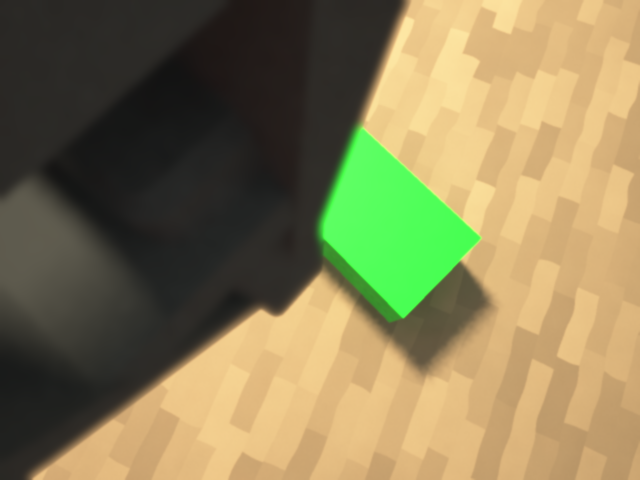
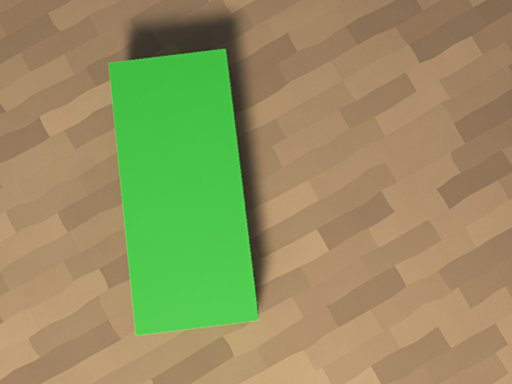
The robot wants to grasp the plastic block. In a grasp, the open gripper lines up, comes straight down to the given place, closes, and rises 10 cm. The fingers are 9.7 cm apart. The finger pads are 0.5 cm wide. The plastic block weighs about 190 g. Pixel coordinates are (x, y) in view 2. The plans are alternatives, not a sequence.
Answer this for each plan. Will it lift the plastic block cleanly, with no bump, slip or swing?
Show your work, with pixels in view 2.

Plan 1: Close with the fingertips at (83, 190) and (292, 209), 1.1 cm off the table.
Way in: clear.
The fingers overlap it by 2.5 cm from their tips.
Width at the pads: 5.2 cm
Once gripped, the pads press on it about 10° from head-on.
Weight: about 190 g
Center of mass: (186, 193), 0.3 cm horizontally from the middle of where it's gripped
The pads can hold that.
Answer: Yes.

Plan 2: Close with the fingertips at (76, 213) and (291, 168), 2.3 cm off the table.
Way in: clear.
The fingers overlap it by 1.3 cm from their tips.
Width at the pads: 5.0 cm
Once gripped, the pads press on it about 5° from head-on.
Weight: about 190 g
Center of mass: (186, 193), 0.1 cm horizontally from the middle of where it's gripped
The pads can hold that.
Answer: Yes.

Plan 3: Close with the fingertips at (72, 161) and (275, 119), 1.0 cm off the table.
Way in: clear.
The fingers overlap it by 2.6 cm from their tips.
Width at the pads: 5.0 cm
Once gripped, the pads press on it head-on.
Weight: about 190 g
Center of mass: (186, 193), 2.6 cm horizontally from the middle of where it's gripped
The pads can hold that.
Answer: Yes.

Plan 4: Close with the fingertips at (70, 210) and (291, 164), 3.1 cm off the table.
Way in: clear.
The fingers overlap it by 0.5 cm from their tips.
Width at the pads: 5.0 cm
Once gripped, the pads press on it about 5° from head-on.
Weight: about 190 g
Center of mass: (186, 193), 0.2 cm horizontally from the middle of where it's gripped
The pads can hold that.
Answer: Yes.

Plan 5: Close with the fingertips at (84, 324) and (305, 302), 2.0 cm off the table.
Way in: clear.
The fingers overlap it by 1.6 cm from their tips.
Width at the pads: 4.9 cm
Once gripped, the pads press on it head-on.
Weight: about 190 g
Center of mass: (186, 193), 5.3 cm horizontally from the middle of where it's gripped
The pads can hold that.
Answer: Yes.

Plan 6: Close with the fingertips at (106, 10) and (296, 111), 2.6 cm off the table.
Way in: clear.
The fingers overlap it by 1.0 cm from their tips.
They meet a corner or a slope.
That's too steep for friction to hold.
Answer: No.

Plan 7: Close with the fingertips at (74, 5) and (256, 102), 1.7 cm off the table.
Way in: clear.
The fingers overlap it by 1.9 cm from their tips.
They meet a corner or a slope.
That's too steep for friction to hold.
Answer: No.

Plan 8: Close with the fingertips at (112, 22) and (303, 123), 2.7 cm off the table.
Way in: clear.
The fingers overlap it by 0.8 cm from their tips.
They meet a corner or a slope.
That's too steep for friction to hold.
Answer: No.
